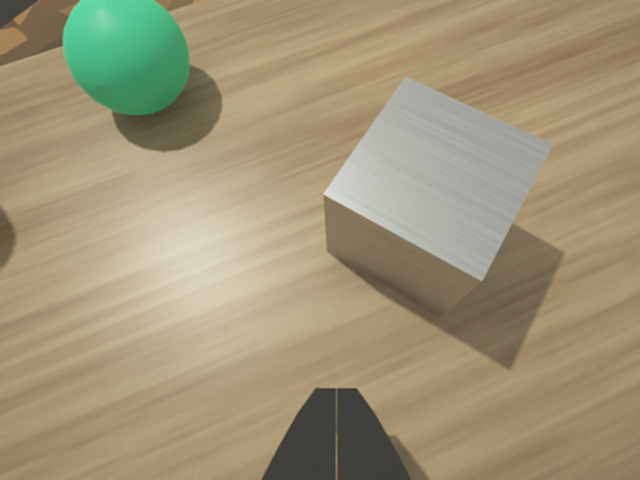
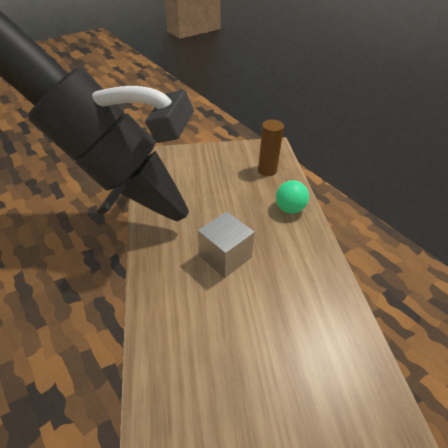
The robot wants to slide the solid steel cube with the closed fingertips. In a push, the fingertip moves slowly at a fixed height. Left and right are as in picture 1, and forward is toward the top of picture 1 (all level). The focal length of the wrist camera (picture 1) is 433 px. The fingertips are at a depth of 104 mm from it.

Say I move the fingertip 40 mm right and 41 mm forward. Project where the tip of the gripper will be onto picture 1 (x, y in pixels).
[481, 248]

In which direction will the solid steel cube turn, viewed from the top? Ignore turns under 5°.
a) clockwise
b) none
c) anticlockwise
c
